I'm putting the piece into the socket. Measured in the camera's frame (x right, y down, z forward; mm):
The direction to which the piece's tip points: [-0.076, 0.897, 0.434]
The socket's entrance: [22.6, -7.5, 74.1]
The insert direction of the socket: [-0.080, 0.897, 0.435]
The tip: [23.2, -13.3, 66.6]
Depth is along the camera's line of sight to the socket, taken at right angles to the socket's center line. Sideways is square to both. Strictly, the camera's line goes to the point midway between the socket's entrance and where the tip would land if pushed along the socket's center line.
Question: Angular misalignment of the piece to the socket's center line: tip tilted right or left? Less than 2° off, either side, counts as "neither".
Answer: neither
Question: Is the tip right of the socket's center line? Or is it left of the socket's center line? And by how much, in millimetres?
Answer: right, 1 mm
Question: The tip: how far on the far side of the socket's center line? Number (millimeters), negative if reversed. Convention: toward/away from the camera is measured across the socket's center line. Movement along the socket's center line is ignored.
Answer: -4
